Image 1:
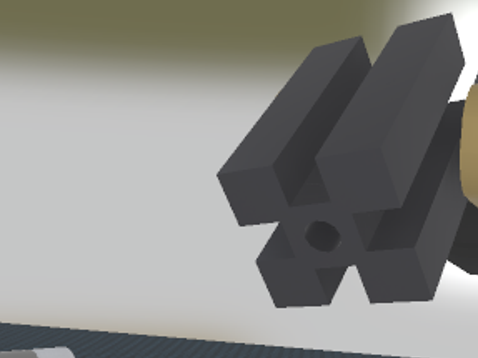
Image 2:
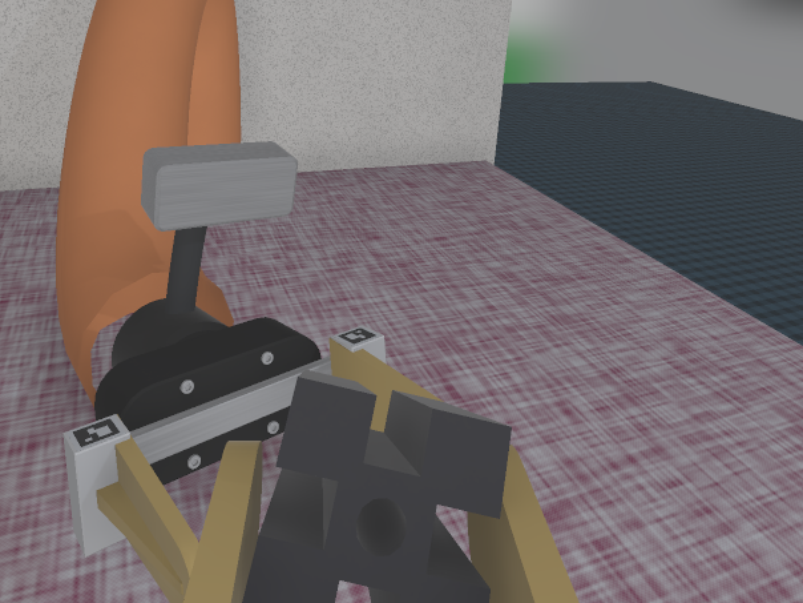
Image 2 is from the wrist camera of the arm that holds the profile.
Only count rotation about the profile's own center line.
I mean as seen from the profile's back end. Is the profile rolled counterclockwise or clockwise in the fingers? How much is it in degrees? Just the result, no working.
Clockwise, 11.3°
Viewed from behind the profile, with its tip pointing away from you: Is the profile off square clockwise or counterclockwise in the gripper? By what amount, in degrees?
Clockwise, 11.3°
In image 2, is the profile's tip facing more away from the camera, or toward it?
Away
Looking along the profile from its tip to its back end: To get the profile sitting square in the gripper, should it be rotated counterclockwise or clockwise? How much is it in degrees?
Clockwise, 11.3°
